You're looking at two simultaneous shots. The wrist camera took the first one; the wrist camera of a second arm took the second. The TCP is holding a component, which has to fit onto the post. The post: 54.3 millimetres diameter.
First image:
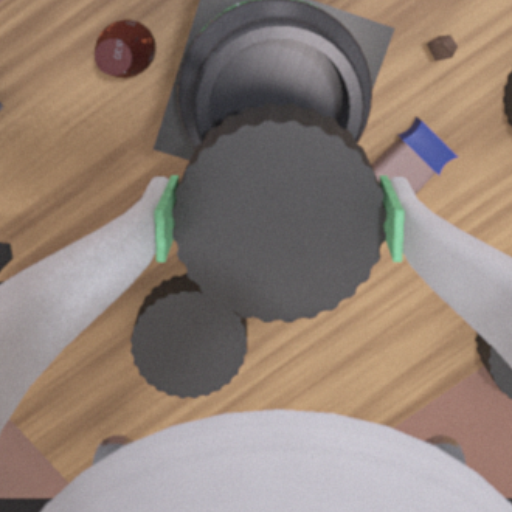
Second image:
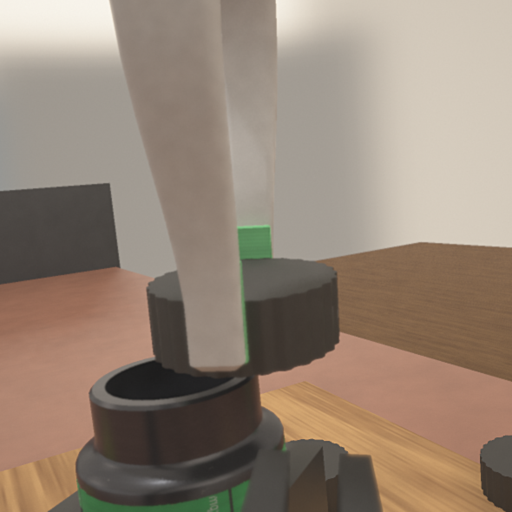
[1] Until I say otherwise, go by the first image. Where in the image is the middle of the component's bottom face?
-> (279, 197)
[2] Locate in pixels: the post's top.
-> (280, 109)
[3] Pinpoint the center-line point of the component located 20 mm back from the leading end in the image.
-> (279, 223)
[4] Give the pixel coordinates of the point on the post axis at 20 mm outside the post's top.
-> (284, 123)
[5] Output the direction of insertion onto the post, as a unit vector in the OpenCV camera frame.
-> [-0.06, -0.17, 0.98]
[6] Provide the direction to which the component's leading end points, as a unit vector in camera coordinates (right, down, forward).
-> [0.00, -0.21, 0.98]
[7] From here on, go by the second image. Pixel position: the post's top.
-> (175, 374)
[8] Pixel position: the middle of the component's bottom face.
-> (247, 340)
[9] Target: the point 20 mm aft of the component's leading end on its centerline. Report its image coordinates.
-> (243, 280)
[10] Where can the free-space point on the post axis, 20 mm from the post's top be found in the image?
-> (168, 315)
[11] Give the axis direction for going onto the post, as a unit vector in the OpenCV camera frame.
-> [0.08, 0.99, 0.12]
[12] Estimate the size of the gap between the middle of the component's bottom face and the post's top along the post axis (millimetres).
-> 10 mm
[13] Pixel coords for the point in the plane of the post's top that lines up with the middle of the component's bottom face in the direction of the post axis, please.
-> (250, 370)
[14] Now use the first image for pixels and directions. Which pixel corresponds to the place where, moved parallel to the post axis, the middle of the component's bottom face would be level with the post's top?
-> (277, 187)
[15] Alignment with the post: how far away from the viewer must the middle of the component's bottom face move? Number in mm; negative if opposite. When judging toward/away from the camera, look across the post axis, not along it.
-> -25
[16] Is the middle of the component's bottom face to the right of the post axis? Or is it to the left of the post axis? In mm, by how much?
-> Left, 7 mm
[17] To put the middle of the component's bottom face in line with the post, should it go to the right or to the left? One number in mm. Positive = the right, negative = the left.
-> 7
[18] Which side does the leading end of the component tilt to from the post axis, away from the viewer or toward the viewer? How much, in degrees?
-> Toward, 1.2°
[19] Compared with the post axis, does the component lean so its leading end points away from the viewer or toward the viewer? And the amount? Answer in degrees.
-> Toward, 1.2°
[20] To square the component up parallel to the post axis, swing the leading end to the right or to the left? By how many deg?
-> Left, 3.9°
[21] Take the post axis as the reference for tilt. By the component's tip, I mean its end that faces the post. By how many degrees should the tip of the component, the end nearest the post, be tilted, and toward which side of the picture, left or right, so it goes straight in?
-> 3.9° to the left
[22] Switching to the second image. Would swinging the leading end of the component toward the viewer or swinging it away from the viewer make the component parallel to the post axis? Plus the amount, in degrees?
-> Toward, 4.0°
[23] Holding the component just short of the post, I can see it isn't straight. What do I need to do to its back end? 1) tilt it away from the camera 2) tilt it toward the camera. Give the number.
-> 1
